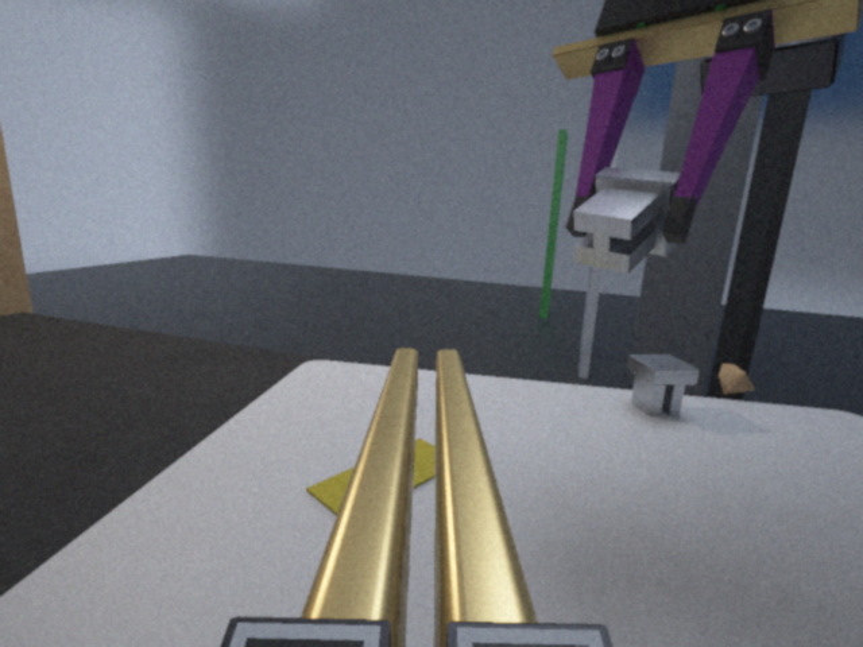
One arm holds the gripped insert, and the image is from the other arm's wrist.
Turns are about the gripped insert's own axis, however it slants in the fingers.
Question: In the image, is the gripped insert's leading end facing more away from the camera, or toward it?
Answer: Toward
